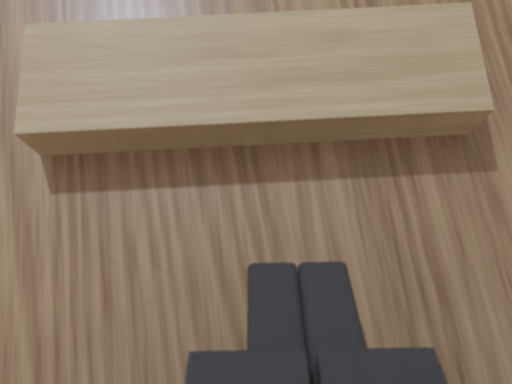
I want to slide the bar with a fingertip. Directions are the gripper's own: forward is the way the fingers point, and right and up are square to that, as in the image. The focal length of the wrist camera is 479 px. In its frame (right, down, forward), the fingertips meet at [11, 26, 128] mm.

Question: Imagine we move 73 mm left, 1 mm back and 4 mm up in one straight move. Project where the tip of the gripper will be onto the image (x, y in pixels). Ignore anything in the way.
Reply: [15, 286]

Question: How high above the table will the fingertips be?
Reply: 16 mm

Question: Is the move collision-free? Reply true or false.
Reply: true
